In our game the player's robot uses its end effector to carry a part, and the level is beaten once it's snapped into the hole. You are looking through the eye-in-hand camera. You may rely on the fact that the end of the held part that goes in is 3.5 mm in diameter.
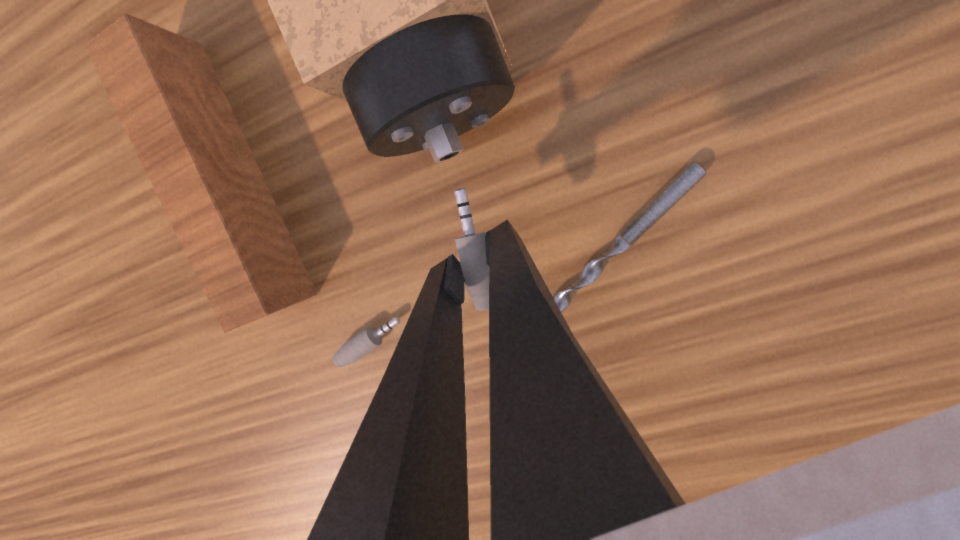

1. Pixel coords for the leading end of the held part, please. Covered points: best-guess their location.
(459, 188)

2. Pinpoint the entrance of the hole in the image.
(449, 156)

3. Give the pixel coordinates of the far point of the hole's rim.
(449, 157)

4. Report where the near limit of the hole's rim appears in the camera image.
(448, 155)

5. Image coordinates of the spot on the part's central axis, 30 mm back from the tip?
(481, 287)

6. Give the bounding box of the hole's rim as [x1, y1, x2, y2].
[443, 153, 455, 158]

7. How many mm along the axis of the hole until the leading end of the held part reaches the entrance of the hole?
10.5 mm

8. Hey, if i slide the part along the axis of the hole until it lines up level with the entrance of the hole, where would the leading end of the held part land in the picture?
(445, 154)

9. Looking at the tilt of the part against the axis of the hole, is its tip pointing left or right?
Right

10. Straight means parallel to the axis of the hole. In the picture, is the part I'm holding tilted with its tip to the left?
No
